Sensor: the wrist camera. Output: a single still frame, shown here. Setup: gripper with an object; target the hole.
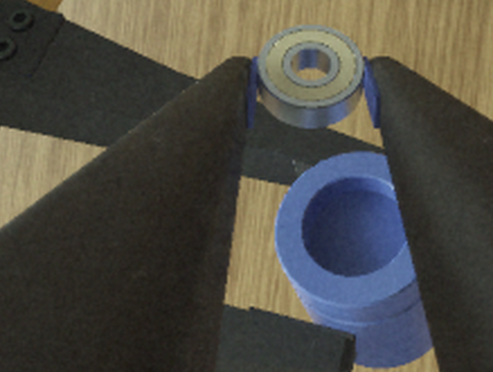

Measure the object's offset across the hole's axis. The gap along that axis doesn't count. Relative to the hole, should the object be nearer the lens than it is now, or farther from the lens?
Nearer

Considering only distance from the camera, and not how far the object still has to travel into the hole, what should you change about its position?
Move it closer to the camera

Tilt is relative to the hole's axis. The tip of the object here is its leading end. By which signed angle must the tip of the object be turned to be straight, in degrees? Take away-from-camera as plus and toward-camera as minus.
-3.9°

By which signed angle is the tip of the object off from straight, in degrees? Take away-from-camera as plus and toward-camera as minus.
+3.9°

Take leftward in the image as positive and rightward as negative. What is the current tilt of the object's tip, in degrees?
12.7°
